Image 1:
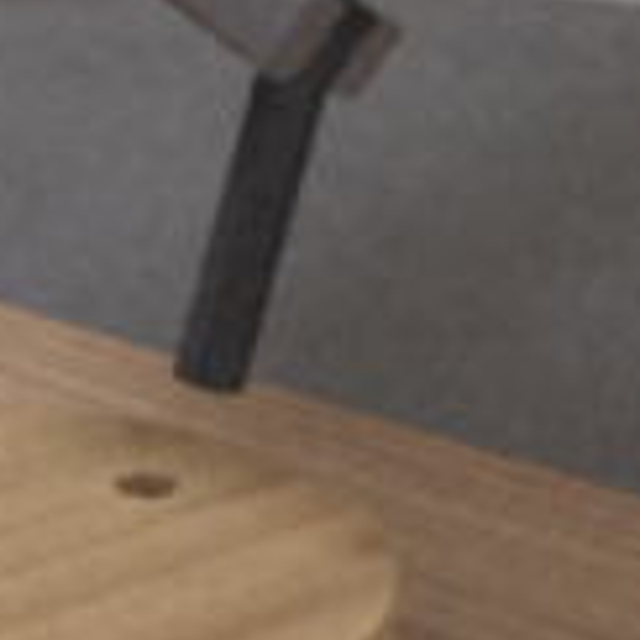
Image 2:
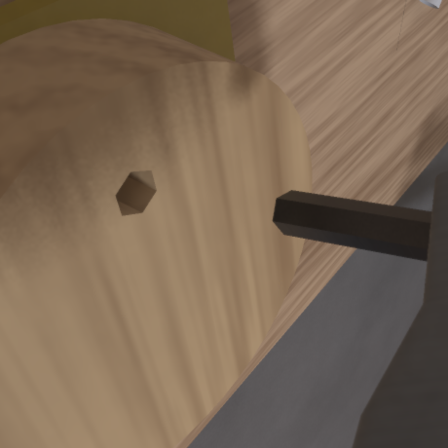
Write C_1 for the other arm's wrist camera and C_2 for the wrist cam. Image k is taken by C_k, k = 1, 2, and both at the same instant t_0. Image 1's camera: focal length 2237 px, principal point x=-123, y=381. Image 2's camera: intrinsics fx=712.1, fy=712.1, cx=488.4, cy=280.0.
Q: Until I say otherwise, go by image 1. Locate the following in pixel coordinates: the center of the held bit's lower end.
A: x=205, y=388

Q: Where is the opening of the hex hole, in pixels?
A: x=147, y=486

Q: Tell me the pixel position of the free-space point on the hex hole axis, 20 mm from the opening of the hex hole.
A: x=153, y=313

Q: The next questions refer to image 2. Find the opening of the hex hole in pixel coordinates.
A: x=136, y=192

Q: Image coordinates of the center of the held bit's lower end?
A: x=285, y=212

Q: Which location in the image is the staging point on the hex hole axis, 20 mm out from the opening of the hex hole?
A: x=244, y=245

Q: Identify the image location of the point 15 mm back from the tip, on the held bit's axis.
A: x=360, y=224

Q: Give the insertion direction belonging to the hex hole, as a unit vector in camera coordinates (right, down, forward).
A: [-0.89, -0.41, 0.20]

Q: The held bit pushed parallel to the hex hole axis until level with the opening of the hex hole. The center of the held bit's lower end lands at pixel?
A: x=205, y=174

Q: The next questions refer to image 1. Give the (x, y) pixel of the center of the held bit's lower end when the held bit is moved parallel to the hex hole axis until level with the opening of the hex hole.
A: x=199, y=537

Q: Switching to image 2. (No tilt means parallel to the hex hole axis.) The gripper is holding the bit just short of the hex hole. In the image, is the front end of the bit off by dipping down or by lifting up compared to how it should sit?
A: down

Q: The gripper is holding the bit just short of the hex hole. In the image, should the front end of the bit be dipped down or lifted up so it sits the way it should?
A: up

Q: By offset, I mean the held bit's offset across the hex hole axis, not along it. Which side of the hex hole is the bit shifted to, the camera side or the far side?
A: The far side, 12.8 mm.

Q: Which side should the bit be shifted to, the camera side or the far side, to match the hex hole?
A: The camera side, 12.8 mm.

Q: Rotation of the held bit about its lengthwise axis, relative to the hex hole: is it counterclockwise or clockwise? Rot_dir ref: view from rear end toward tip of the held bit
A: Counterclockwise

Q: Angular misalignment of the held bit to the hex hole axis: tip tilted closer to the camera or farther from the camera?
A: Farther

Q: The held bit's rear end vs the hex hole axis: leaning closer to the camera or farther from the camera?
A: Closer
